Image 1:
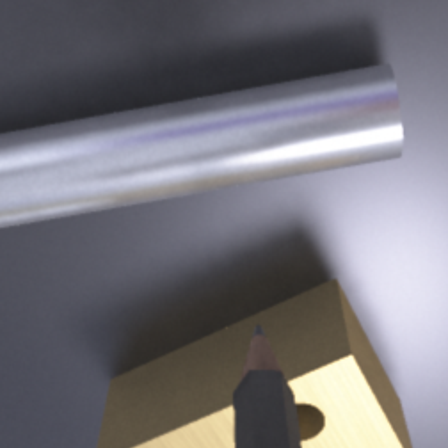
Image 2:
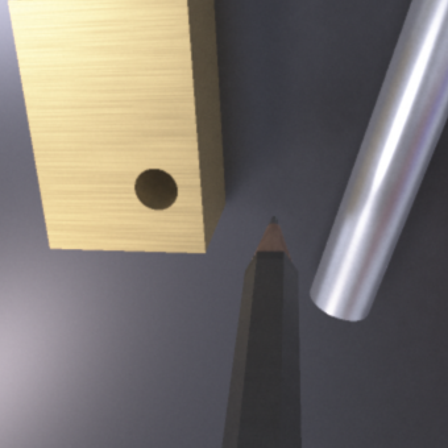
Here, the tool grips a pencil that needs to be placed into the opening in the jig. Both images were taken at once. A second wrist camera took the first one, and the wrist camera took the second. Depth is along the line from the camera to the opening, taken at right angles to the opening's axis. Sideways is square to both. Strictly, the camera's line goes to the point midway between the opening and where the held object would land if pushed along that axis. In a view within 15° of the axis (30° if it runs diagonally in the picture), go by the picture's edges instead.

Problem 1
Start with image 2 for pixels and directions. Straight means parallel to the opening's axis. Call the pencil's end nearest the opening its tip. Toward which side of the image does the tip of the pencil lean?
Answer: Left

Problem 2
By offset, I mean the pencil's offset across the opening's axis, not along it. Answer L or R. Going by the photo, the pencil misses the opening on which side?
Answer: R

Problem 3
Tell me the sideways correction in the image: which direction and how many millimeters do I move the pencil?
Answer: Left, 27.2 mm

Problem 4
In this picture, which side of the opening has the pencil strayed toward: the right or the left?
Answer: It has strayed toward the right.
